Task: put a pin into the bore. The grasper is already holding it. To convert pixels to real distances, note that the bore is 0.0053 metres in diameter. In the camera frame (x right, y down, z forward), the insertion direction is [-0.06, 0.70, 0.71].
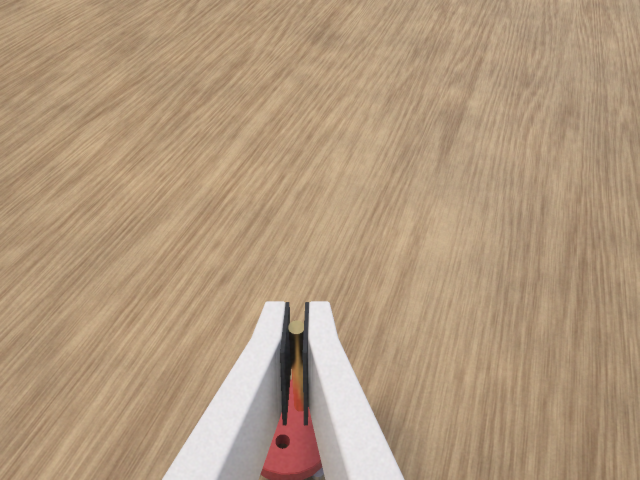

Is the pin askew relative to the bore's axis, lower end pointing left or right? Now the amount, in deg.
right, 4°

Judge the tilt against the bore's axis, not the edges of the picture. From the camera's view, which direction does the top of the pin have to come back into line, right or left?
Right

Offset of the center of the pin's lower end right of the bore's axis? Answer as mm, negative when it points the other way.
6

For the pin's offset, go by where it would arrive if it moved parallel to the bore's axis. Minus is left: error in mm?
6 mm

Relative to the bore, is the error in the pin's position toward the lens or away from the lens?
Away from the lens

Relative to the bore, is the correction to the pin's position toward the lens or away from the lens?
Toward the lens

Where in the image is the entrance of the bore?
[282, 441]

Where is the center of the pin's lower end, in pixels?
[300, 405]

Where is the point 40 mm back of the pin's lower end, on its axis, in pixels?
[297, 340]

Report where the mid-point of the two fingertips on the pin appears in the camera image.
[298, 335]

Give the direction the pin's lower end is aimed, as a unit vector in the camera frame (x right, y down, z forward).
[0.00, 0.70, 0.72]

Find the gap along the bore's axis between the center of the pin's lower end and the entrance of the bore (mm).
15 mm

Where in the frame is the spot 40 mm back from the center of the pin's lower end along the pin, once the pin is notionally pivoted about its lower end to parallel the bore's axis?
[305, 340]

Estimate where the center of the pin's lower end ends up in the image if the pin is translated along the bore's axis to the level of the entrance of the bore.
[299, 424]

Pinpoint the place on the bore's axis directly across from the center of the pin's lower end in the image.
[283, 422]

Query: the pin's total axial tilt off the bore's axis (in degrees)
4°
